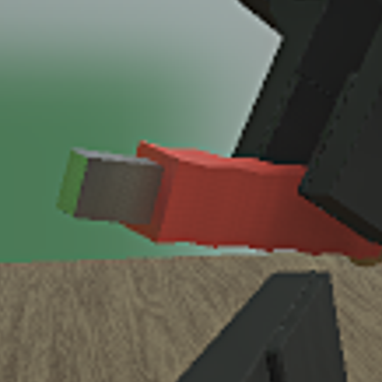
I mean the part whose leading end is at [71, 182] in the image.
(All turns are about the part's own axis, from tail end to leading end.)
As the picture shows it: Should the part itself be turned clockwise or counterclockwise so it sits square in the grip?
Counterclockwise
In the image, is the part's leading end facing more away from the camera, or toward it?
Toward
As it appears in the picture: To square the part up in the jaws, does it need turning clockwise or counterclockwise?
Counterclockwise
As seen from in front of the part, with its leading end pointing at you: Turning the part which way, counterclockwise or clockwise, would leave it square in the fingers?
Counterclockwise
